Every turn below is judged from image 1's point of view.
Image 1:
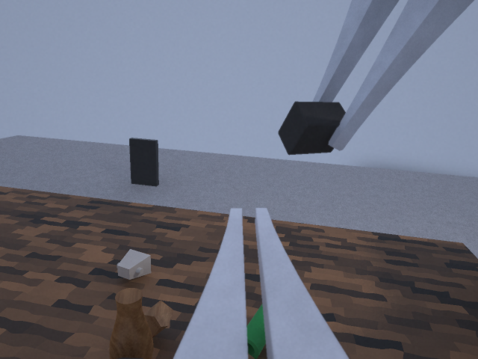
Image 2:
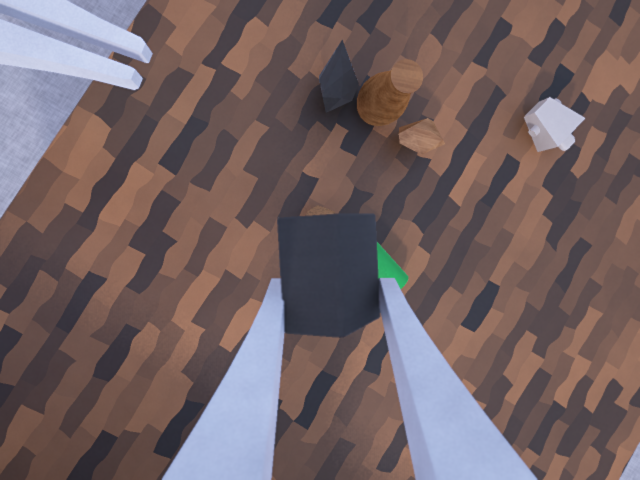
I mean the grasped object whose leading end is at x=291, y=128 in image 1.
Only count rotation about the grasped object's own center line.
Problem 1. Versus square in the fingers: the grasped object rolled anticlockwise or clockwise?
clockwise

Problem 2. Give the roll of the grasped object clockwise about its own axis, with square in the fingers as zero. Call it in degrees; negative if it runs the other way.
30

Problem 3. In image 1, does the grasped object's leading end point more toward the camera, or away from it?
toward
